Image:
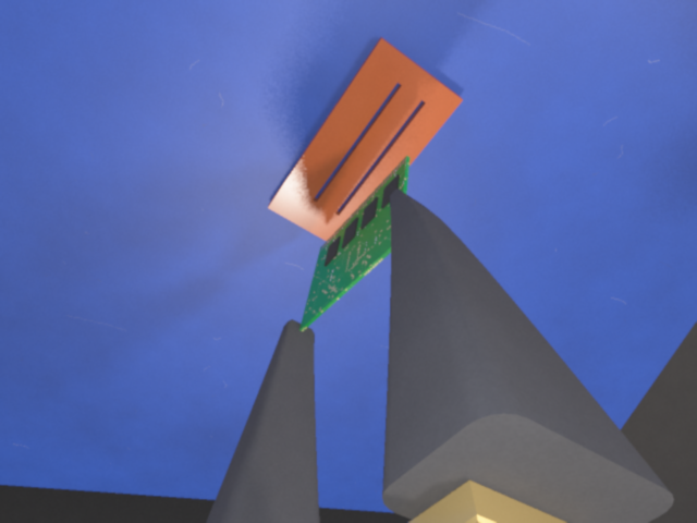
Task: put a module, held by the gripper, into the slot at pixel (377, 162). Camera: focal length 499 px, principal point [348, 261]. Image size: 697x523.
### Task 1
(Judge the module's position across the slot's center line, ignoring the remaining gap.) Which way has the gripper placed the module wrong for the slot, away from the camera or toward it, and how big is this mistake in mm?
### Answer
Away from the camera, 11 mm.
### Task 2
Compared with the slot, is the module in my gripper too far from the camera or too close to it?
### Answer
It's too far from the camera.
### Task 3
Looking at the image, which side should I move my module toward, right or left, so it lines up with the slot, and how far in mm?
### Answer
Right, 9 mm
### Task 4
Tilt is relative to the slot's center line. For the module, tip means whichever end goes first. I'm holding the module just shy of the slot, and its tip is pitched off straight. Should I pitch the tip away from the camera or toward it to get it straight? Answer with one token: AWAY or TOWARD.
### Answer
AWAY
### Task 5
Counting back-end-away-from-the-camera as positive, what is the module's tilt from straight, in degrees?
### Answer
10 degrees
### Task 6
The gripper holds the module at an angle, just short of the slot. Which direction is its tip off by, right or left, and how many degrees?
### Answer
Right, 9 degrees
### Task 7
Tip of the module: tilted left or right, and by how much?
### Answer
Right by 9°
